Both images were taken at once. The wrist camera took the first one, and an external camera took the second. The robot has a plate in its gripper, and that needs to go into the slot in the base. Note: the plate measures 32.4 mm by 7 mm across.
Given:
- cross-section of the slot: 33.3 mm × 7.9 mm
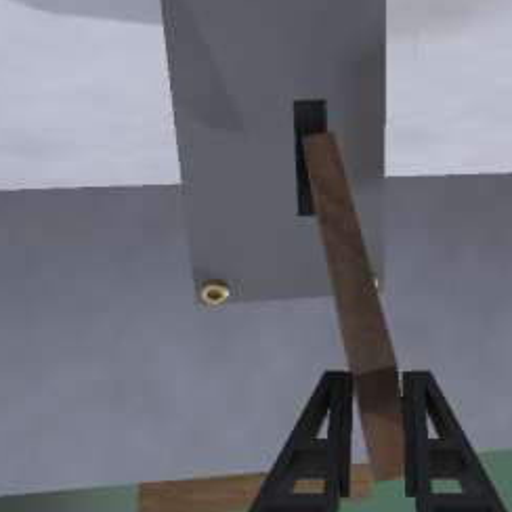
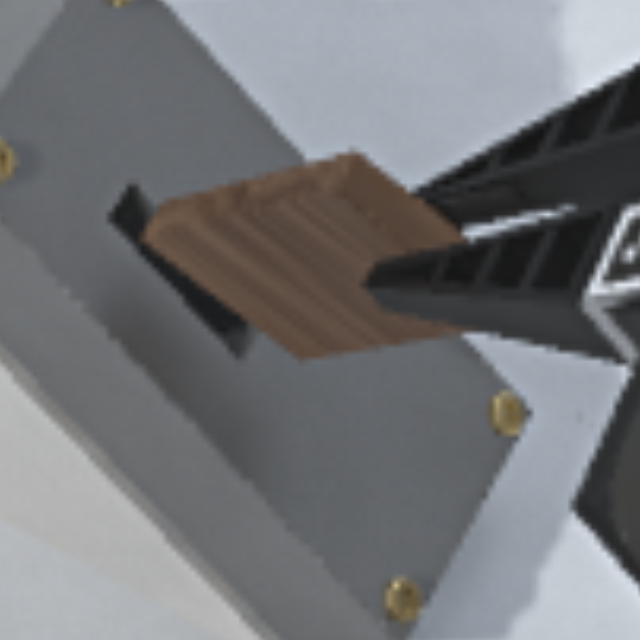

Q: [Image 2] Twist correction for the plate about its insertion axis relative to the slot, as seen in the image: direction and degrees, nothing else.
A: clockwise 7°
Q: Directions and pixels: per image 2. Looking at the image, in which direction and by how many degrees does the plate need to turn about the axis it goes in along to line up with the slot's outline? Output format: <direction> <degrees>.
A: clockwise 7
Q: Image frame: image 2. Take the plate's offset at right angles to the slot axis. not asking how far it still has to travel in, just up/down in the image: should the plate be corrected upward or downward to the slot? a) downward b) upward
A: b
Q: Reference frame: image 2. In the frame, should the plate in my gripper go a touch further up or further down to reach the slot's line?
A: up
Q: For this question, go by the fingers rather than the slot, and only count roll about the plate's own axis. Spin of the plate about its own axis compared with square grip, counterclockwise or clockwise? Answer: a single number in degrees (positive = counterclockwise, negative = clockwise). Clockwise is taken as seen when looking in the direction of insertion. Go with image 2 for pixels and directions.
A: 5
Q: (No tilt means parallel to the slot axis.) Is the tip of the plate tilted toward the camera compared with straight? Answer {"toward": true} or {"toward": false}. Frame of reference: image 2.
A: {"toward": false}
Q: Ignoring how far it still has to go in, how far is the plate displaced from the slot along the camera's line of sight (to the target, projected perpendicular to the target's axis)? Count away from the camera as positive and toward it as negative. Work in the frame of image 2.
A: -1.9 mm
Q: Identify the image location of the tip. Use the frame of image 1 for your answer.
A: [326, 187]
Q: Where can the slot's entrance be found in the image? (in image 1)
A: [311, 159]
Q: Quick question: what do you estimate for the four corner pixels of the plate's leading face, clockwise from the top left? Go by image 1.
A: [301, 136], [333, 130], [349, 233], [320, 240]
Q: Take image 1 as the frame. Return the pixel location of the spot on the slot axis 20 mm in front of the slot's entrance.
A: [313, 210]
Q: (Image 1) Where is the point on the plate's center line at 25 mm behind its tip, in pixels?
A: [346, 271]
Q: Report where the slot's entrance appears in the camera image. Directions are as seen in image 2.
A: [186, 272]
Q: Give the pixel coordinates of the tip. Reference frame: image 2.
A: [230, 281]
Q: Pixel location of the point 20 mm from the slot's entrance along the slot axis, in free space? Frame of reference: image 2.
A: [266, 258]
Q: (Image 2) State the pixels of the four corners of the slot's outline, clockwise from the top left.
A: [132, 180], [264, 325], [241, 363], [107, 218]
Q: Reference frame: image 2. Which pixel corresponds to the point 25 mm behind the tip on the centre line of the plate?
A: [310, 264]
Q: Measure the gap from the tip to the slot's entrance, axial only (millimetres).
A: 12.7
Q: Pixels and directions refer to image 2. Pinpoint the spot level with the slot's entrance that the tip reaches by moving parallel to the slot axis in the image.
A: [180, 290]
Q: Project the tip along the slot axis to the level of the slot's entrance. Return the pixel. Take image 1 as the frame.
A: [324, 156]
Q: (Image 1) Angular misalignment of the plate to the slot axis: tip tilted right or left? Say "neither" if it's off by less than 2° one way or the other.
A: left
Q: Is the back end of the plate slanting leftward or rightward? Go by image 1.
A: It slants rightward.
